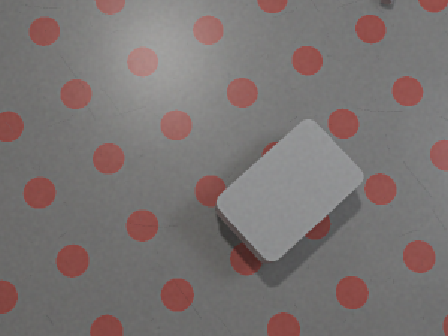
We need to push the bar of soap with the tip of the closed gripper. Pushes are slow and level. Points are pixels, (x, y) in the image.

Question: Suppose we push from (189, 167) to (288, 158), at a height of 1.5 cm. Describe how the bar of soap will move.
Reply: It slides, and turns clockwise by about 15° (seen from above).
